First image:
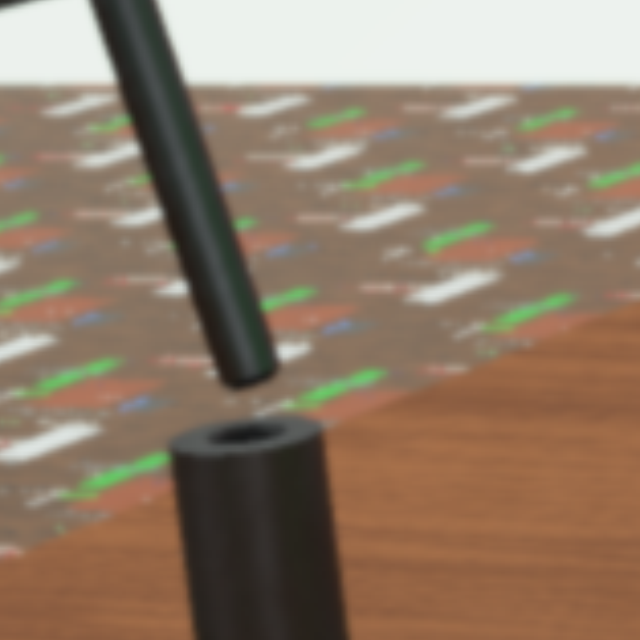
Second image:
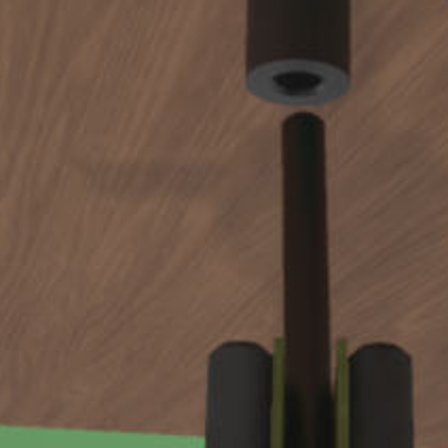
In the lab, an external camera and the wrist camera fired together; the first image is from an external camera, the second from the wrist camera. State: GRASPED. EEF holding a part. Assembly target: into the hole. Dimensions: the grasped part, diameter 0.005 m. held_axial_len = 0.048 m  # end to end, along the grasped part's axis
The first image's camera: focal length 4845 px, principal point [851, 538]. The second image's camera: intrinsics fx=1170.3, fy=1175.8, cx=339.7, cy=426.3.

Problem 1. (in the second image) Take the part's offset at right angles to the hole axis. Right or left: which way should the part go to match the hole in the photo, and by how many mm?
Left, 0.6 mm

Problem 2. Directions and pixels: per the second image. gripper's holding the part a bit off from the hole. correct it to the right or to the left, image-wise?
to the left

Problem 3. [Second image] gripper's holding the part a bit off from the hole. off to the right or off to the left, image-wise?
to the right

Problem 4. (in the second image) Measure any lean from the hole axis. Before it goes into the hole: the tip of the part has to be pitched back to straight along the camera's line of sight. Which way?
Toward the lens

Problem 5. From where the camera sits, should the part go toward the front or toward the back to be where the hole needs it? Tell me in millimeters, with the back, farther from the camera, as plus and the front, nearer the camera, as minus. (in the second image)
-1.0 mm

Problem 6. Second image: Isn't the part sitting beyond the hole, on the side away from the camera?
Yes
